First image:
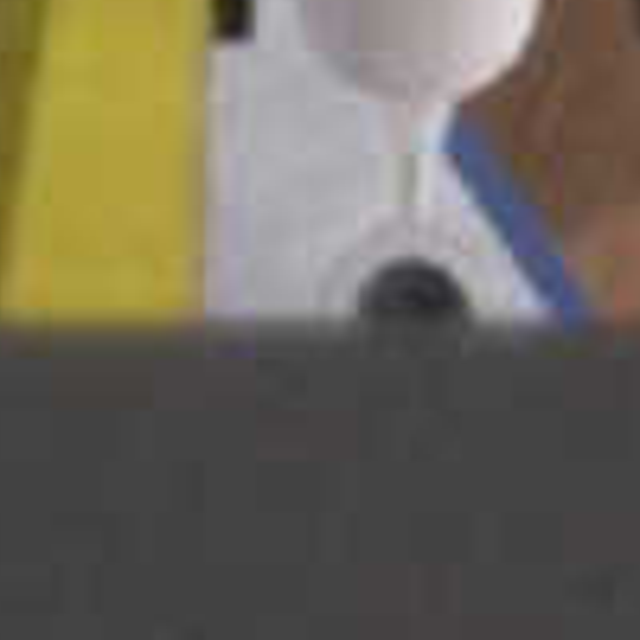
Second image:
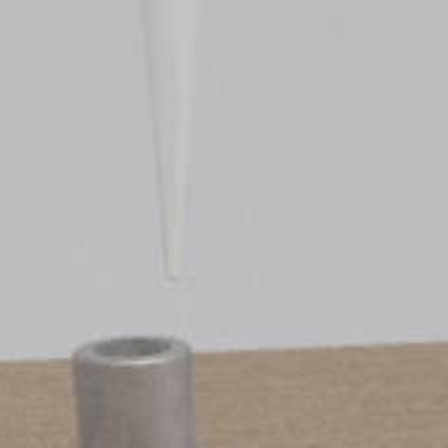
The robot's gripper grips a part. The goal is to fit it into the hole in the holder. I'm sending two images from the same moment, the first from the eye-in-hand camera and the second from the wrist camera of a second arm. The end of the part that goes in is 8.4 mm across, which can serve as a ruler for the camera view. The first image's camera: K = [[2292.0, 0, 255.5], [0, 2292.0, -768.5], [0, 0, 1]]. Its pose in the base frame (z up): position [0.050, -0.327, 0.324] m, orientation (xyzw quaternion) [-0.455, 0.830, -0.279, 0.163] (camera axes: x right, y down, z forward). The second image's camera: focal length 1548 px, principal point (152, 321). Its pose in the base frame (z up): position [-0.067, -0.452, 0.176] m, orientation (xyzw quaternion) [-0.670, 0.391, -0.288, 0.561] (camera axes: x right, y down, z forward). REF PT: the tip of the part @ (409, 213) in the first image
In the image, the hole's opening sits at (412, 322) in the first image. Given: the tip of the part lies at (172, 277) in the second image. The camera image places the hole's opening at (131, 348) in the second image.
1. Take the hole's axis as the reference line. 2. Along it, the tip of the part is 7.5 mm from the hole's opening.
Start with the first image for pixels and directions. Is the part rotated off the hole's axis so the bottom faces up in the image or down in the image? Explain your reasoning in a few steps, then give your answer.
Bottom at (409, 213)
30 mm back along its center line: (412, 56)
If it were straight, that would be at (426, 85)
The difference has a component of 29.5 px up in the image
At about 15.81 px/mm, that's 29.5 / 15.81 = 1.9 mm
Its back end leans asin(1.9 / 30) = 4° that way, so its bottom points down in the image
Answer: Down

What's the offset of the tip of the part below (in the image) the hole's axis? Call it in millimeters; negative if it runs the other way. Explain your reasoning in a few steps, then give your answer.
Bottom at (409, 213), hole at (412, 322)
Gap along the axis ≈ 7.5 mm
Pushed straight in, it lands at (405, 240)
Its miss has a component of 82.8 px up in the image
Scale that way ≈ 14.08 px/mm
Offset = 82.8 / 14.08 = 5.9 mm
Answer: -5.9
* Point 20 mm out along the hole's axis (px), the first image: (423, 254)
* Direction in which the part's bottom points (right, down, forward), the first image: [0.04, 0.66, 0.75]
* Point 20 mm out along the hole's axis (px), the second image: (122, 176)
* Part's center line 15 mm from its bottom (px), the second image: (172, 148)
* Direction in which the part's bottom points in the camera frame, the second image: [0.01, 0.99, 0.15]
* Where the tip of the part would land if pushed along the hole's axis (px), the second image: (175, 340)
